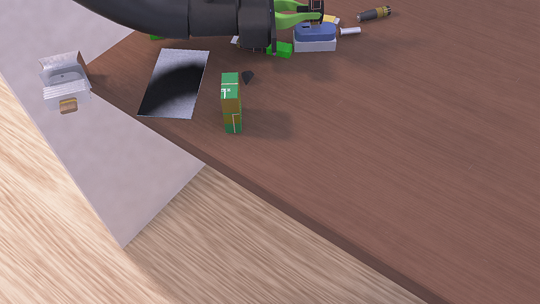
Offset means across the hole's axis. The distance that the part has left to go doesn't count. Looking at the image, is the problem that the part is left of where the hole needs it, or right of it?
It's right of it.

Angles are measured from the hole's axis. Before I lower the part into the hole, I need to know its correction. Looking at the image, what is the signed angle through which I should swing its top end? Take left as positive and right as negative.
-3°
